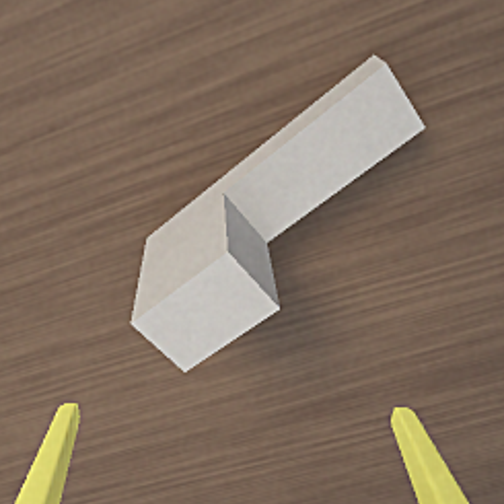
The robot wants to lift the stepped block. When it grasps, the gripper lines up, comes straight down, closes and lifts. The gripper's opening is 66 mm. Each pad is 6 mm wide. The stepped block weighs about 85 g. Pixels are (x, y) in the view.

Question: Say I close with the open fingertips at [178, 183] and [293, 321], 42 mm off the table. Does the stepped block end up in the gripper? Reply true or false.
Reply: true
